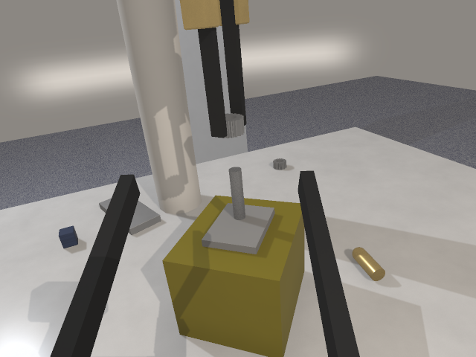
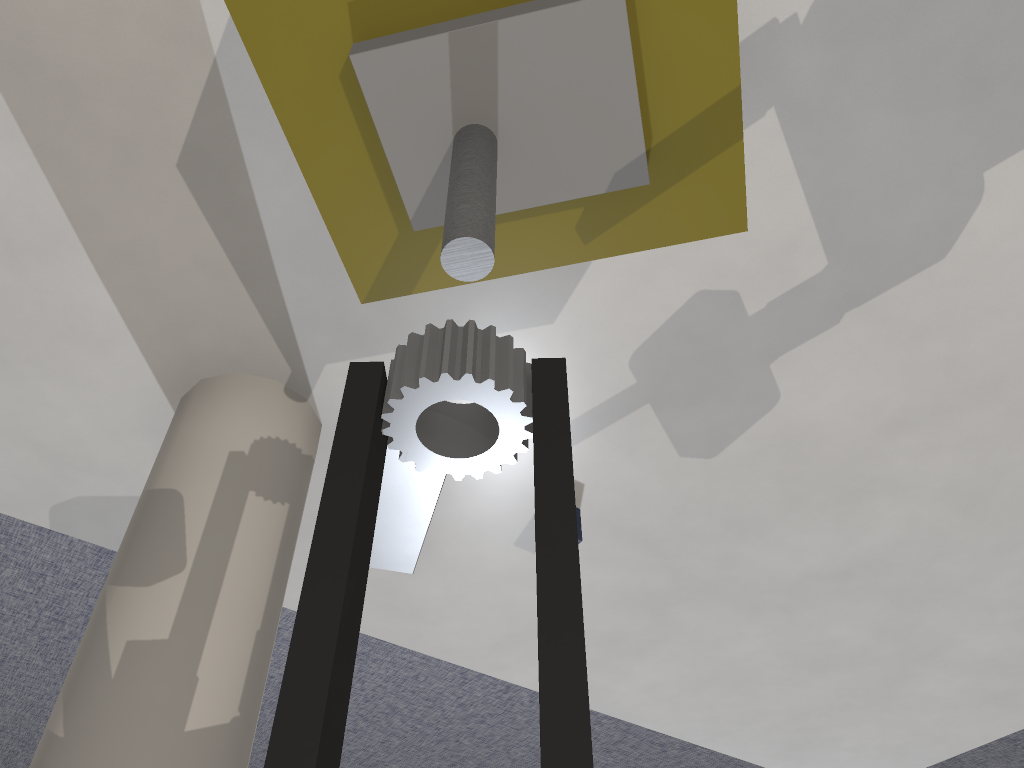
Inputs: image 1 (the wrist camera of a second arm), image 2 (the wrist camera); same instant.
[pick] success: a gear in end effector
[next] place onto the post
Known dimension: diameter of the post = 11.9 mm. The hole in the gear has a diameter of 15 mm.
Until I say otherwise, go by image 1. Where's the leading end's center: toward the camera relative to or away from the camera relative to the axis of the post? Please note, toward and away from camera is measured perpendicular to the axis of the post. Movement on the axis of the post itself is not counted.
Away
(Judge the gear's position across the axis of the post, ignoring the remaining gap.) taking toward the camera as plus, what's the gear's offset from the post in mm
-1.0 mm
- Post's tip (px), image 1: (234,169)
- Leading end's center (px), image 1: (229,133)
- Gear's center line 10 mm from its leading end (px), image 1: (228,122)
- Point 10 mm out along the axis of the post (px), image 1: (234,159)
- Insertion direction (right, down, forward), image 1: [0.08, 0.89, 0.44]
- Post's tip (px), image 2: (467,259)
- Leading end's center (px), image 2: (461,375)
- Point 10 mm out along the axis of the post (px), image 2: (465,287)
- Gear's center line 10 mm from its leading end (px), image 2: (458,411)
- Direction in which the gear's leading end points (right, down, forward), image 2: [0.00, -0.67, 0.74]
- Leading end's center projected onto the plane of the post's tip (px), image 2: (468,267)
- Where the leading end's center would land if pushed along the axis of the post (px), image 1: (233,169)
